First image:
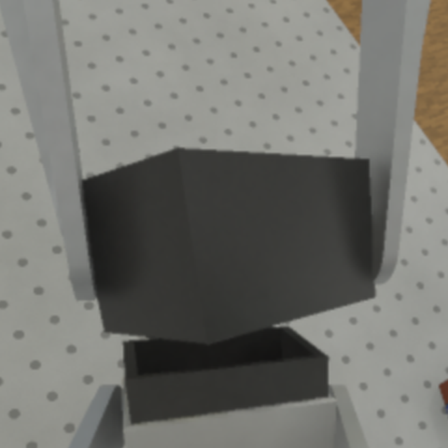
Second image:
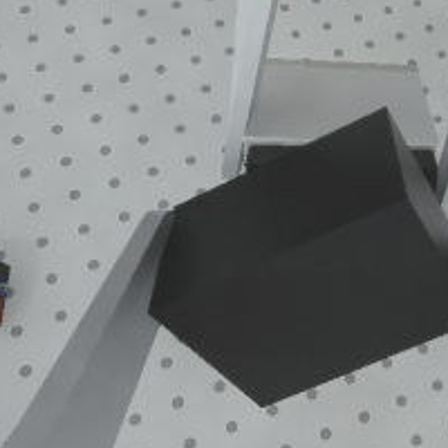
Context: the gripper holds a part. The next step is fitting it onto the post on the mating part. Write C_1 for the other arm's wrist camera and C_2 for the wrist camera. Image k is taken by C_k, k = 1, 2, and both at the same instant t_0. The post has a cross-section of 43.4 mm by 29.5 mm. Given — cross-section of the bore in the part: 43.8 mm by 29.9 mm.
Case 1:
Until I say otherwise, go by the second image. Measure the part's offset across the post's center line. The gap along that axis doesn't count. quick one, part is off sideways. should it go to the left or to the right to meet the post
to the right
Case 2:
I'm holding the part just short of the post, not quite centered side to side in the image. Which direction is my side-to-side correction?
Rightward.
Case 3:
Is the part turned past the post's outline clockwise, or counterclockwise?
counterclockwise
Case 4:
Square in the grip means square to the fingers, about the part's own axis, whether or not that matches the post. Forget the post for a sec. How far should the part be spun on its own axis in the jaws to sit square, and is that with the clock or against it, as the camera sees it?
29 degrees with the clock
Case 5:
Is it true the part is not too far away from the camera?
Yes
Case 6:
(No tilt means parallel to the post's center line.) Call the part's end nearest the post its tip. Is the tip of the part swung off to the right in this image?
No.
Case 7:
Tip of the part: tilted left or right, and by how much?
Left by 3°
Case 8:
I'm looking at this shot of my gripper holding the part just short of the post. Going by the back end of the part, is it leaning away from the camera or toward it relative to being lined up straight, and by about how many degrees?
Away from the camera, 6°
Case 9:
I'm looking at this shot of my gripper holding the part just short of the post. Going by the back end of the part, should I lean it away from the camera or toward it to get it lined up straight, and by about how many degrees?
Toward the camera, 6°
